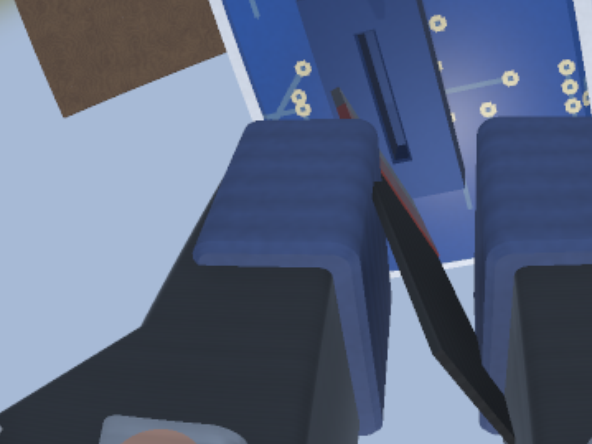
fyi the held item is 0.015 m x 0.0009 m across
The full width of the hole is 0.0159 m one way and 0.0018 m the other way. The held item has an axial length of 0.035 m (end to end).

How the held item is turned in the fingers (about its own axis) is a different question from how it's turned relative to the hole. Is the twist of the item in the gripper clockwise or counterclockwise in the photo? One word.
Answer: counterclockwise
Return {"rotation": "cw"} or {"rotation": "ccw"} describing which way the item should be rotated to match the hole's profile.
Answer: {"rotation": "cw"}
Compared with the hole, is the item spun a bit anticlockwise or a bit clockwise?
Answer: anticlockwise
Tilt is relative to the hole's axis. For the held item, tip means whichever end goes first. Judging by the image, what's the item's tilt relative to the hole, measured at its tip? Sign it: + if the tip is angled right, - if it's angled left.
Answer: -17°
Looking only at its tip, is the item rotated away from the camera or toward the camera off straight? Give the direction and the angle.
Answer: Away from the camera, 6°
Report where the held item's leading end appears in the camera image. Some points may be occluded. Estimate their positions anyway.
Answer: (373, 149)
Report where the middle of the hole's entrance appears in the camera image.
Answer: (384, 99)
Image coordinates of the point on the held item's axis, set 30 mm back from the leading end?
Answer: (469, 364)
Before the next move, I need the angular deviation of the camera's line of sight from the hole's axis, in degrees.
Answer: 25 degrees
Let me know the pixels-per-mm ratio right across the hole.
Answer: 8.9
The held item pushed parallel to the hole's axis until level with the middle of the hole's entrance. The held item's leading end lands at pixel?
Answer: (385, 99)
